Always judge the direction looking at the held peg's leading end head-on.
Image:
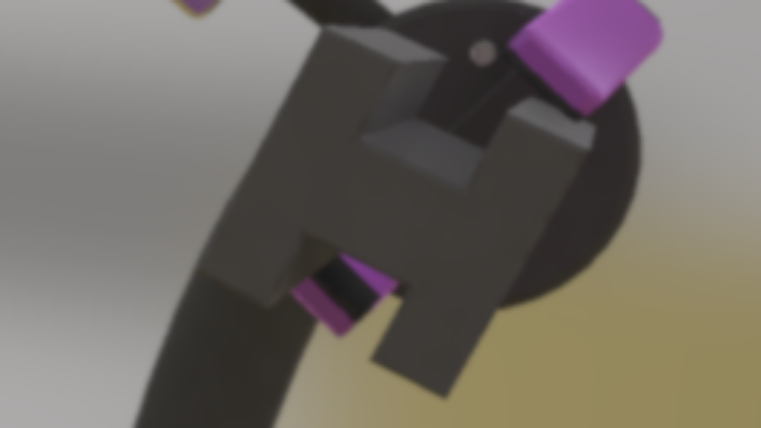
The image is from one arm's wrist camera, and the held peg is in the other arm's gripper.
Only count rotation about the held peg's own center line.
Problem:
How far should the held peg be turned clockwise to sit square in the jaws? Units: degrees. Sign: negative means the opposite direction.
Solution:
18
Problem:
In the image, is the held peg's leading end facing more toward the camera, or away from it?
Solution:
toward
